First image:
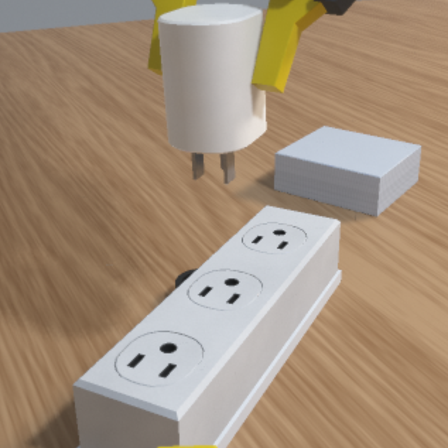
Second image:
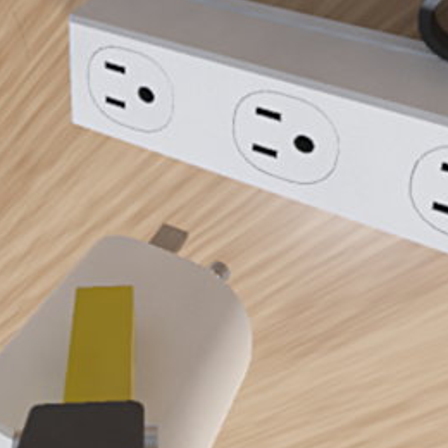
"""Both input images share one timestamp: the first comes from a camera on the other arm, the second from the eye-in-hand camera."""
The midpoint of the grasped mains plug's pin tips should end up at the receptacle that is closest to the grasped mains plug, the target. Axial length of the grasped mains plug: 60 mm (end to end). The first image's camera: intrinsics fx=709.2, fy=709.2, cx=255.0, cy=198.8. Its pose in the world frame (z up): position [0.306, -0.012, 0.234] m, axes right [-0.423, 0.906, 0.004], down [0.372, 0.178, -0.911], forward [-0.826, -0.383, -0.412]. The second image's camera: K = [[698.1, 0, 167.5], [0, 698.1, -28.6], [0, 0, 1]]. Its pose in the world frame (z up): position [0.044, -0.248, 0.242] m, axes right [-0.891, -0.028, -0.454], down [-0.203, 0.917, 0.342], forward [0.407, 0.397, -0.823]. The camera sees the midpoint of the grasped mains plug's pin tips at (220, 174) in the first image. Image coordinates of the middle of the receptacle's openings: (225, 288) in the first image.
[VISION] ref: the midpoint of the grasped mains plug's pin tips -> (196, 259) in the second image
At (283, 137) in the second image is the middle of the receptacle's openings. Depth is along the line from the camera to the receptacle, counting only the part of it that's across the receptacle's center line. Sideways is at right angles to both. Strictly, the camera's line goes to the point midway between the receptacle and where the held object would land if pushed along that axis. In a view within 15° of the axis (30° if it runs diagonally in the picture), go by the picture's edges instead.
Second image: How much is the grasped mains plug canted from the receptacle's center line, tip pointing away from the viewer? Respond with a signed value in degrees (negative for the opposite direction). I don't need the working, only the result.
2

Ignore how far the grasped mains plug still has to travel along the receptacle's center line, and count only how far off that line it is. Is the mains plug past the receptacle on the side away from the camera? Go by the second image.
Yes

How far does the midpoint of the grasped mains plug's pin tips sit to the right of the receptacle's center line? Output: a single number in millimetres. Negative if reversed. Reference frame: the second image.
-2.8

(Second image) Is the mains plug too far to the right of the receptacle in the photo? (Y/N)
N

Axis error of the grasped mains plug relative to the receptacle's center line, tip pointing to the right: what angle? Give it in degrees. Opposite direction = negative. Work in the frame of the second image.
1

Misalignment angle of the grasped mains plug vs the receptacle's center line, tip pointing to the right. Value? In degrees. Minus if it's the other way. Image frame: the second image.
1
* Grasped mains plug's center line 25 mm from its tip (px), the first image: (216, 110)
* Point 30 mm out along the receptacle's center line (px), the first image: (224, 223)
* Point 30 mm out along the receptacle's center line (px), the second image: (245, 203)
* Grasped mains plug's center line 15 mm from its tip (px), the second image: (165, 307)
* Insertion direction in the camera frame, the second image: [0.45, -0.34, 0.82]
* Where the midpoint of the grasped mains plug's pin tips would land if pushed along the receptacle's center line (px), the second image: (273, 135)
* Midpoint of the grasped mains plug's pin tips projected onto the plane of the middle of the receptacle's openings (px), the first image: (222, 292)
